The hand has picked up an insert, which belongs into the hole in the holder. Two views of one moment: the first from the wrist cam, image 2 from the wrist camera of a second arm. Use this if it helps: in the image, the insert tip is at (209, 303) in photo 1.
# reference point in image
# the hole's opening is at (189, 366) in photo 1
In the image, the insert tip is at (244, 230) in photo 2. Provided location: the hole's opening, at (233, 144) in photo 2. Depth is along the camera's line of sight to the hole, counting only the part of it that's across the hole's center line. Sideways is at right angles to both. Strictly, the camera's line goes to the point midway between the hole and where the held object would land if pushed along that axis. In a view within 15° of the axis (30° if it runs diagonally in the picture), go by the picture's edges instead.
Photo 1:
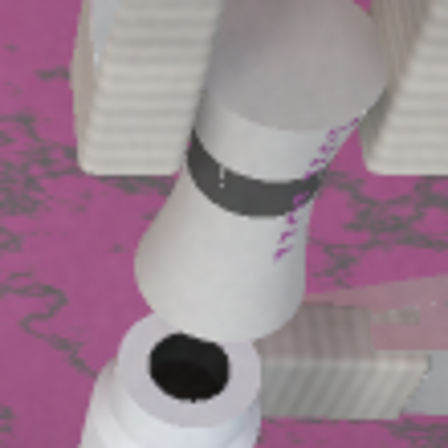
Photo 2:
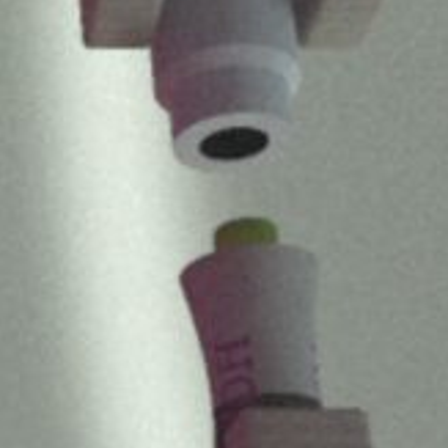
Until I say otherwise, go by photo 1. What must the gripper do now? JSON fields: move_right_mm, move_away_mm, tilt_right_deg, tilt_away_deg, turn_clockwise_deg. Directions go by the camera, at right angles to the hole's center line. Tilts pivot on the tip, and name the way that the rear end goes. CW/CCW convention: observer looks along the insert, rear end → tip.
{"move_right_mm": 0.0, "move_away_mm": 0.0, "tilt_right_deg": 0, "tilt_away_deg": 0, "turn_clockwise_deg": 0}
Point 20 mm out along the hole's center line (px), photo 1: (229, 242)
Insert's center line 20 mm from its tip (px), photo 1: (253, 165)
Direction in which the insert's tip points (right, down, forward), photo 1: [0.00, 0.49, 0.87]
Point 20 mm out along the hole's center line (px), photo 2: (254, 310)
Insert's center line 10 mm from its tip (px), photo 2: (255, 316)
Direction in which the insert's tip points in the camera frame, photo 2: [0.00, -0.90, 0.44]
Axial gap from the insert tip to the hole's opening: 10.7 mm
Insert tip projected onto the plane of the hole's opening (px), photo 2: (233, 144)
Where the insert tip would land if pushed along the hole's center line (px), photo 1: (189, 366)
